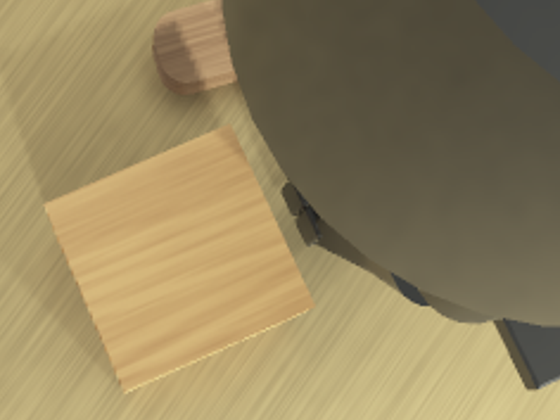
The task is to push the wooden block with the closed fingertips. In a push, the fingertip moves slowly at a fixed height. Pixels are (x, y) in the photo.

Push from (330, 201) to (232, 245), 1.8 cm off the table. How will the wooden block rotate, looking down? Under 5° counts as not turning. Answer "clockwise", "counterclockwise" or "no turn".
no turn
